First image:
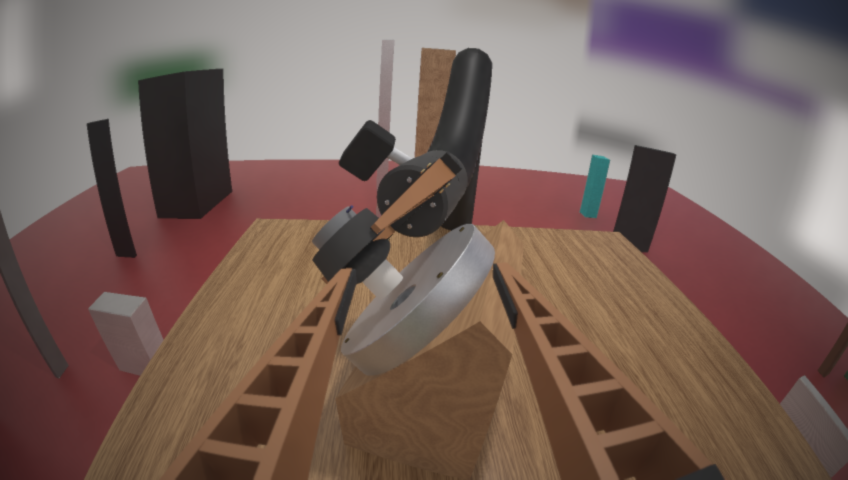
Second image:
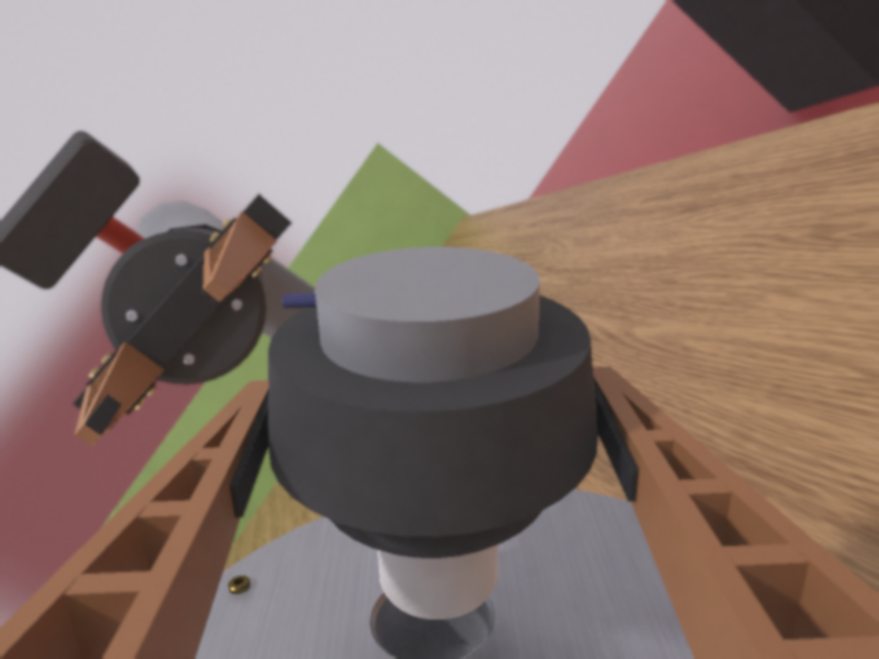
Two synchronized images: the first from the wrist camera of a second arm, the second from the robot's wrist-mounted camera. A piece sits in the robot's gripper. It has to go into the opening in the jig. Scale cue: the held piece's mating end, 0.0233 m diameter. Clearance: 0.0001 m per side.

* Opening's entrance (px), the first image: (402, 296)
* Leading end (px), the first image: (391, 288)
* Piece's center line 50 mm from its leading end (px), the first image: (342, 237)
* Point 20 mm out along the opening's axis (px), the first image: (382, 276)
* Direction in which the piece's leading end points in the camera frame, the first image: [0.68, 0.72, 0.09]
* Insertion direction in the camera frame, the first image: [0.68, 0.72, 0.14]
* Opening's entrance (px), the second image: (432, 615)
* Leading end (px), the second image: (438, 576)
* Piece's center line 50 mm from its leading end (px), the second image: (430, 346)
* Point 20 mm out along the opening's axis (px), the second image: (425, 532)
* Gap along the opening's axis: 9.6 mm
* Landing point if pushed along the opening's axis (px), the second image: (441, 614)
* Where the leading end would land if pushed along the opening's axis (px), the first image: (401, 298)

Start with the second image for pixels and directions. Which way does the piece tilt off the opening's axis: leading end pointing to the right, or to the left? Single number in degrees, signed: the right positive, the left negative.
-2

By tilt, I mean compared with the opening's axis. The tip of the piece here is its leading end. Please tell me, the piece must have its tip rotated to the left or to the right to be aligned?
To the right.

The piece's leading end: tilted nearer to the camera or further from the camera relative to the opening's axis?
Further

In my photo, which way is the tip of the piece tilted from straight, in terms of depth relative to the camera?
Away from the camera
